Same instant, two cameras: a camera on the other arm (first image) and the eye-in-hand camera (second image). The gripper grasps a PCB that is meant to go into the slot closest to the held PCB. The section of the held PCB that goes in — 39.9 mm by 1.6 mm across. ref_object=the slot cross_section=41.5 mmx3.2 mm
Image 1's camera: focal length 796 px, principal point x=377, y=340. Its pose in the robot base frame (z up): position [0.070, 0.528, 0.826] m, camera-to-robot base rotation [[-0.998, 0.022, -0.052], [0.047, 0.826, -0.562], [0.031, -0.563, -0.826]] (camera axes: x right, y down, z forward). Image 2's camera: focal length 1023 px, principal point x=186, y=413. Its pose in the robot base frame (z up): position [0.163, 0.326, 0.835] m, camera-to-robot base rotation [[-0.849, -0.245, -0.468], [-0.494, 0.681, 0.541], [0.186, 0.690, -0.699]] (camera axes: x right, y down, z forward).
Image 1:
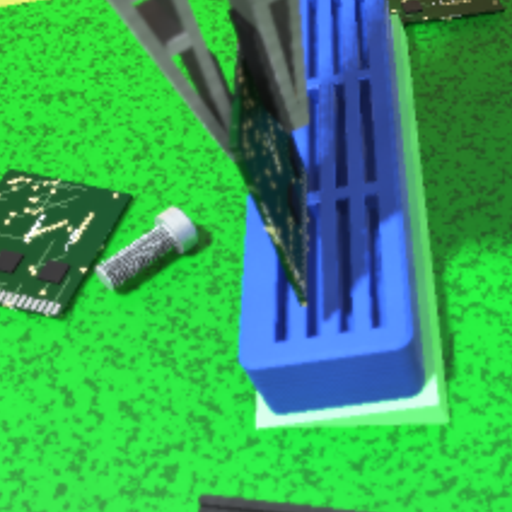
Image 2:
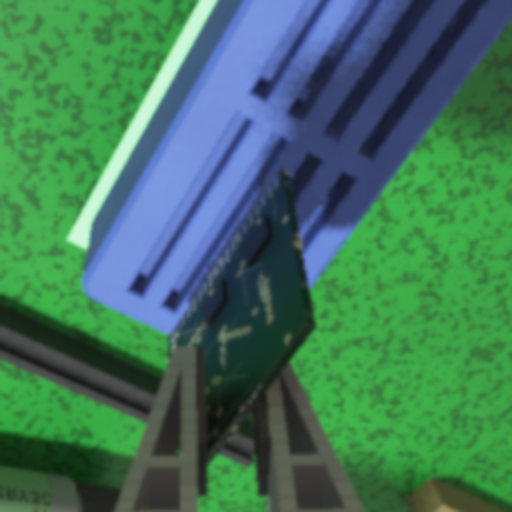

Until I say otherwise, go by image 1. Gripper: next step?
It's lined up and straight, so guide it straight in.
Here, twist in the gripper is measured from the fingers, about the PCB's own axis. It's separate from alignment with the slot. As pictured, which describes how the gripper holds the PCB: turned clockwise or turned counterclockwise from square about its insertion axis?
It's held turned clockwise from square.
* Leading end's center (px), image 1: x=304, y=237
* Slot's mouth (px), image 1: x=313, y=265
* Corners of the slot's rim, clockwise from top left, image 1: x=307, y=203, x=319, y=201, x=320, y=334, x=306, y=336
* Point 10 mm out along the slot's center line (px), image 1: x=302, y=238
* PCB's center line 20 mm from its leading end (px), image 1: x=280, y=176
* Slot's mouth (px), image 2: x=222, y=228
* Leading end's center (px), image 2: x=225, y=258
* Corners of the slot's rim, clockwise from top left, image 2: x=273, y=133, x=289, y=142, x=175, y=313, x=161, y=306
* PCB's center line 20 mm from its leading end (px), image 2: x=228, y=320
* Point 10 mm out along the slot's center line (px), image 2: x=223, y=255
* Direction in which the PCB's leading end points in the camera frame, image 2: [0.00, -0.63, 0.78]
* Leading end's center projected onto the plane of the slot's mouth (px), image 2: x=223, y=230
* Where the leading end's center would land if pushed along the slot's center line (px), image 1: x=315, y=265
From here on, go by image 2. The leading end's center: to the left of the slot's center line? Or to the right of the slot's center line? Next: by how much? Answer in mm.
0.3 mm right
